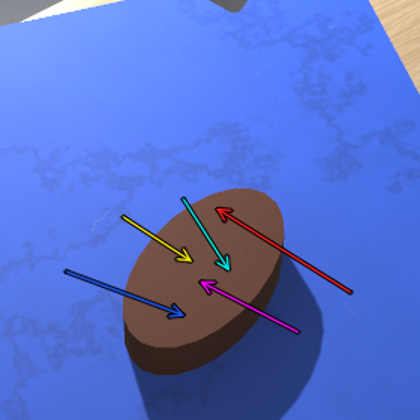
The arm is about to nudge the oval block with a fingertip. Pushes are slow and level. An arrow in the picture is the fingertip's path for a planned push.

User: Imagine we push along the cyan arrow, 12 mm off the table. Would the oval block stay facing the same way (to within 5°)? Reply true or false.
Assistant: false
